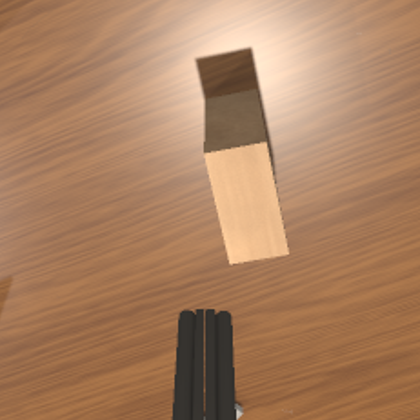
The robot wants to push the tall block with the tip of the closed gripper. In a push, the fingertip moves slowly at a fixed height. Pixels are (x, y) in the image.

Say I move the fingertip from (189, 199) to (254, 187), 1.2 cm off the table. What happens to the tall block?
It slides, and turns counterclockwise by about 35° (seen from above).

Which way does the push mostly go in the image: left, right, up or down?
right
